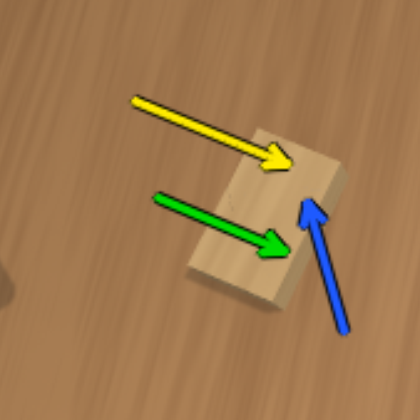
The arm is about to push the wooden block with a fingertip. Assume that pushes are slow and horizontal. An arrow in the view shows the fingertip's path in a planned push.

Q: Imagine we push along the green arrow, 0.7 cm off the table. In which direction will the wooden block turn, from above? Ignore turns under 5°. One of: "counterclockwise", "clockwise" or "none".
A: counterclockwise

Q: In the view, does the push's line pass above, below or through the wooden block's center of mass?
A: Below it

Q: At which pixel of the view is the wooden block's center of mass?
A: (271, 219)

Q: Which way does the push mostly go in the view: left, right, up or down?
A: right

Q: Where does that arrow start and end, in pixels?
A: From (158, 197) to (284, 251)
